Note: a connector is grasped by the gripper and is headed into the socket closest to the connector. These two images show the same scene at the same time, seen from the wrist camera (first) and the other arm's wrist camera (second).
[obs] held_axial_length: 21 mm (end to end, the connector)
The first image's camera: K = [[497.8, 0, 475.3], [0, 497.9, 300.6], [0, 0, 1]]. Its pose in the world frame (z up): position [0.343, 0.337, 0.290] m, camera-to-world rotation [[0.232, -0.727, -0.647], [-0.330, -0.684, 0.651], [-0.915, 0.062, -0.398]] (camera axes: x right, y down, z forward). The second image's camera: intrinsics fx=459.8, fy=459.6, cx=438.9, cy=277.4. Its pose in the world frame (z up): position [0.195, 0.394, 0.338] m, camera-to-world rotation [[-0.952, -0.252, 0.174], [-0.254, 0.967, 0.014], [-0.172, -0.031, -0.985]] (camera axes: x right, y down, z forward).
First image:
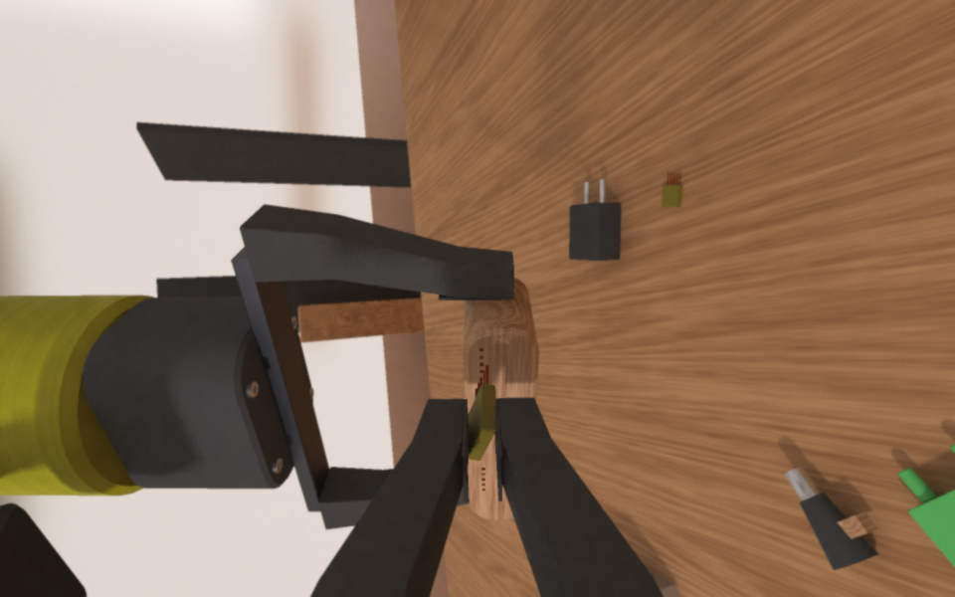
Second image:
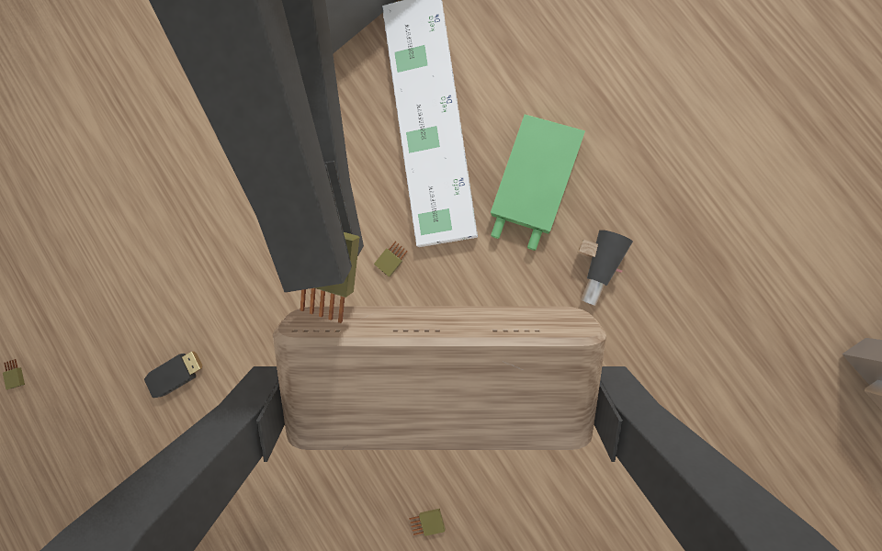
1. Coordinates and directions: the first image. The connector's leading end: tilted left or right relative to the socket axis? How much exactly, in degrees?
Right, 1°

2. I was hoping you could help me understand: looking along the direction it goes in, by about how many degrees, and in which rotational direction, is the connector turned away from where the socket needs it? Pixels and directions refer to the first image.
17° clockwise

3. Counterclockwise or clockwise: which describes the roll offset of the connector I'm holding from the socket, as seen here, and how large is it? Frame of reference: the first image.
Clockwise, 17°.

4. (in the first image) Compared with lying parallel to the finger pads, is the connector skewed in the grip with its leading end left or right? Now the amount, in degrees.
Right, 1°

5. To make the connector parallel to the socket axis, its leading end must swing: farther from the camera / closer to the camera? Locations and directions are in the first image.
Farther

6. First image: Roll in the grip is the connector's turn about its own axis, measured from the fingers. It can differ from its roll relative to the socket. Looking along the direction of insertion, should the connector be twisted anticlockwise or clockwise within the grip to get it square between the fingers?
anticlockwise

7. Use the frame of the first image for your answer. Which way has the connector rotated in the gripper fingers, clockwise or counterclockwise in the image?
Clockwise

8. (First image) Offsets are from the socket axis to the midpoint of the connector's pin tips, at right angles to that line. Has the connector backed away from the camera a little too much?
Yes

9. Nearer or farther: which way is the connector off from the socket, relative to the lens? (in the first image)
Farther
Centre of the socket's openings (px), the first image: [481, 364]
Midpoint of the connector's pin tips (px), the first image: [481, 377]
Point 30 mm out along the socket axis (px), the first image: [483, 447]
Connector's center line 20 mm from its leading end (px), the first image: [481, 440]
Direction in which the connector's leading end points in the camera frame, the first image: [0.02, -0.65, 0.76]
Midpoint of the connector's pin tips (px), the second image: [321, 316]
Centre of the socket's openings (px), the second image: [316, 330]
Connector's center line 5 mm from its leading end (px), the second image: [322, 297]
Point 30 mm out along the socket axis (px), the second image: [303, 207]
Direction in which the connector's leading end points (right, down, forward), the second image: [-0.17, 0.92, 0.36]
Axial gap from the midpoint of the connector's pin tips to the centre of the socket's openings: 3.8 mm
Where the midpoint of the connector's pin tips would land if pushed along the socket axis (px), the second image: [322, 330]
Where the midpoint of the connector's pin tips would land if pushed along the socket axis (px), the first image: [481, 369]

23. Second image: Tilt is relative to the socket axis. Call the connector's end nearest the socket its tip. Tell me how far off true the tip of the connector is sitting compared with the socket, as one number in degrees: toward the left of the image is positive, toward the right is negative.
9°

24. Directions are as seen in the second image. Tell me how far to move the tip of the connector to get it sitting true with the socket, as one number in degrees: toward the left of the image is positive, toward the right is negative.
-9°
